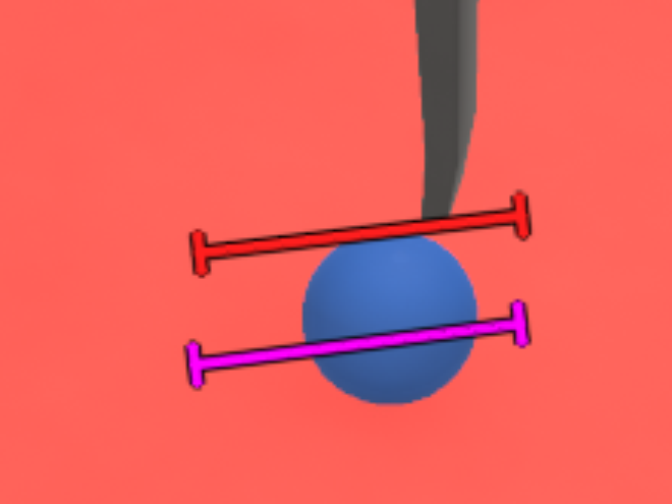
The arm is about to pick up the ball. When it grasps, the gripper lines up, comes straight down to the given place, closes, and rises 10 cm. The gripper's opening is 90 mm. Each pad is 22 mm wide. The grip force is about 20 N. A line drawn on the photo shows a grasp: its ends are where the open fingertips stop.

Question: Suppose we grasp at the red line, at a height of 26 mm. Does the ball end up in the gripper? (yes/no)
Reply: no
